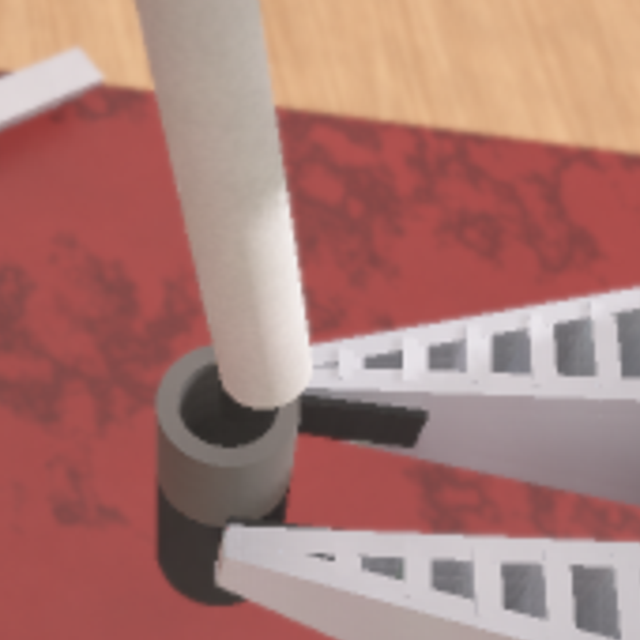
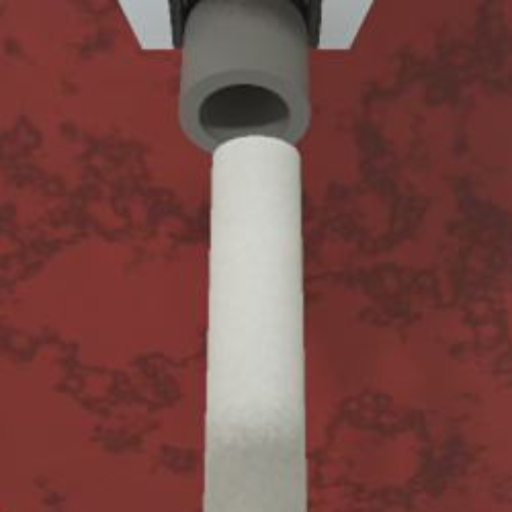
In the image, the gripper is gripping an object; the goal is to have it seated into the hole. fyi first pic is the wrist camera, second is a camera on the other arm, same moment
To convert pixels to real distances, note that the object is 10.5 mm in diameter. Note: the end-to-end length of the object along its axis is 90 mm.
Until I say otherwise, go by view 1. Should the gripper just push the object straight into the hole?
Not yet. Swing the object's rear end 9 degrees right, pivoting on its tip. Move the object 4 mm left and 2 mm farther from the camera. Then slide it straight in.
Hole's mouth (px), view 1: (228, 403)
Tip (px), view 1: (266, 368)
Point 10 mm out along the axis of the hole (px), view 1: (231, 357)
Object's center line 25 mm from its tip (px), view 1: (240, 234)
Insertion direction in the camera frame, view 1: [-0.02, 0.61, 0.79]
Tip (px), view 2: (256, 159)
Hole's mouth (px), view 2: (244, 117)
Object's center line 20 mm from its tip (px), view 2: (255, 314)
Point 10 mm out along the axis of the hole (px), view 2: (243, 177)
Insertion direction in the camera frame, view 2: [0.01, -0.85, 0.53]
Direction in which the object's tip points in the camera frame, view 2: [0.01, -0.92, 0.39]
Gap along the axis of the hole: 11 mm
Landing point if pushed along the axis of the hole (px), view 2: (256, 95)
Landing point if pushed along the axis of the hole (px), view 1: (261, 417)
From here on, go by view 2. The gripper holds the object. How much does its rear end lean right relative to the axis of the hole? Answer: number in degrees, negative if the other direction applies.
0
